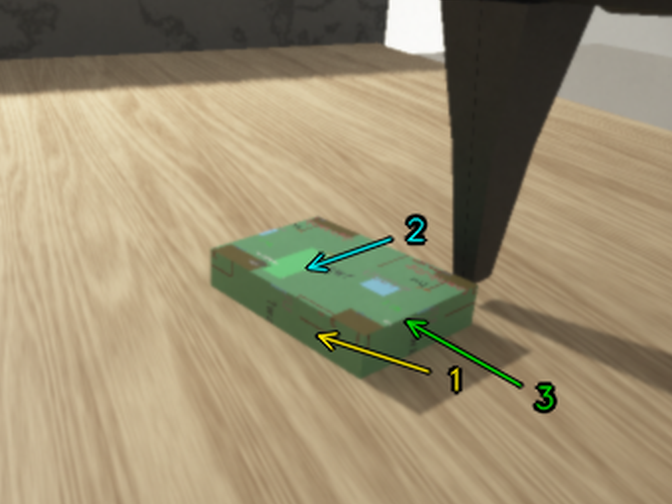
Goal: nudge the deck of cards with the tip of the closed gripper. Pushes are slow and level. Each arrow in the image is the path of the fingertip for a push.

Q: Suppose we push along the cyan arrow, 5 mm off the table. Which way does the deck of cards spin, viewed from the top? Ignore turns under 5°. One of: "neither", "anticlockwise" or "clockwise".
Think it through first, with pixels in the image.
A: The push goes from (390, 239) to (309, 267).
In the image, it goes mostly left.
The center of mass is at (335, 285). Projected to the push's height, it's at (335, 292).
The push's line passes above the center of mass.
Pushing left, above the center of mass, turns it counterclockwise.
Answer: anticlockwise
